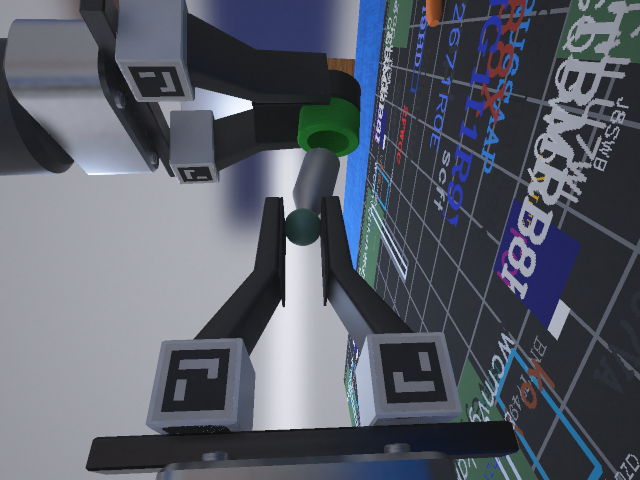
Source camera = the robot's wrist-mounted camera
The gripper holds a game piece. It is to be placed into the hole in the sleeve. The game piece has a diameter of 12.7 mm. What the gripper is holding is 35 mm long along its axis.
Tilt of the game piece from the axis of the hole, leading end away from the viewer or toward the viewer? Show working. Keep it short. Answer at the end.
If it were straight, the game piece would be seen about 61° from end-on
It's seen about 43° from end-on
Its back end leans 61 - 43 = 18° toward the viewer, so its leading end points away from the viewer
Answer: Away
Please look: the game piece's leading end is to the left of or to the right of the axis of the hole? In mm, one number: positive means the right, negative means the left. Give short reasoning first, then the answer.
Leading end at (322, 161), hole at (328, 142)
Gap along the axis ≈ 9.2 mm
Pushed straight in, it lands at (323, 138)
Its miss has a component of 4.7 px to the left
Scale that way ≈ 2.81 px/mm
Offset = 4.7 / 2.81 = 1.7 mm
Answer: -1.7
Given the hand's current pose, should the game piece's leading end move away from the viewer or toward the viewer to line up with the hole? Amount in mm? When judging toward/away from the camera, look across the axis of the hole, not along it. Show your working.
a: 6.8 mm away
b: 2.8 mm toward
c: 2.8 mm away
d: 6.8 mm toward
Leading end at (322, 161), hole at (328, 142)
Gap along the axis ≈ 9.2 mm
Pushed straight in, it lands at (323, 138)
Its miss has a component of 4.3 px toward the viewer
Scale that way ≈ 1.55 px/mm
Offset = 4.3 / 1.55 = 2.8 mm
Answer: c
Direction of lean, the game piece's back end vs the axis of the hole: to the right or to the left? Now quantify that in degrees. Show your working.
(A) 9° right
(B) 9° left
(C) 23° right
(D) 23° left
Leading end at (322, 161)
30 mm back along its center line: (302, 228)
If it were straight, that would be at (317, 244)
The difference has a component of 14.7 px to the left
At about 3.21 px/mm, that's 14.7 / 3.21 = 4.6 mm
Its back end leans asin(4.6 / 30) = 9° that way, so its leading end points to the right
Answer: B
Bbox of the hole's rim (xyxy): [307, 130, 349, 153]
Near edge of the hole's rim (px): (329, 130)
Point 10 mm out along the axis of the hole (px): (326, 167)
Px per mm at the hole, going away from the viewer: 1.5
